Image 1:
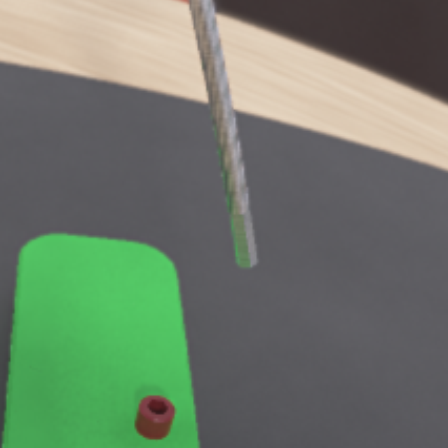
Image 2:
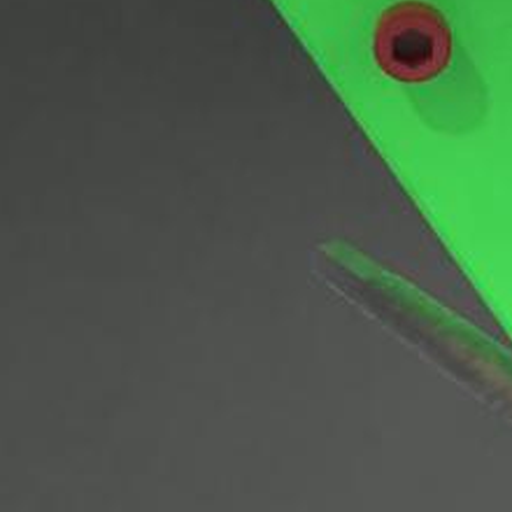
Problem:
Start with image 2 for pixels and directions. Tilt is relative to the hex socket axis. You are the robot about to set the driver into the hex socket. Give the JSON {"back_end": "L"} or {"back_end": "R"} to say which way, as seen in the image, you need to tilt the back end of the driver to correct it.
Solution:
{"back_end": "L"}
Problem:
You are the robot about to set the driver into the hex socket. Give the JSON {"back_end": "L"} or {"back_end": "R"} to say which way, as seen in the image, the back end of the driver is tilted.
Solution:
{"back_end": "R"}
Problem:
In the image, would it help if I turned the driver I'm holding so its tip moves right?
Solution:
Yes
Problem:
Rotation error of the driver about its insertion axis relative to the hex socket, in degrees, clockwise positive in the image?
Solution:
+19
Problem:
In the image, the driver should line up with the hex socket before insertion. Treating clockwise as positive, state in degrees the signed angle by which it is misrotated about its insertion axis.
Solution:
+19°
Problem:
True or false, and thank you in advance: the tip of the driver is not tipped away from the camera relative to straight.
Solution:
False
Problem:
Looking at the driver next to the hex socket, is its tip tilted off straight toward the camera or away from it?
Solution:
Its tip is tilted off away from the camera.
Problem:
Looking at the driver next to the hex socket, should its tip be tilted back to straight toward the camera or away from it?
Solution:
Its tip should be tilted back toward the camera.
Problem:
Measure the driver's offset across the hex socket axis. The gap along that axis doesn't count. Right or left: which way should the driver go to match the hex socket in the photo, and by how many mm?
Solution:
Right, 5 mm
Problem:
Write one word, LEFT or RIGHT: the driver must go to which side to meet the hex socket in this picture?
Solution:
RIGHT
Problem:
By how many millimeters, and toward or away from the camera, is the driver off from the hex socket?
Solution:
9 mm away from the camera.
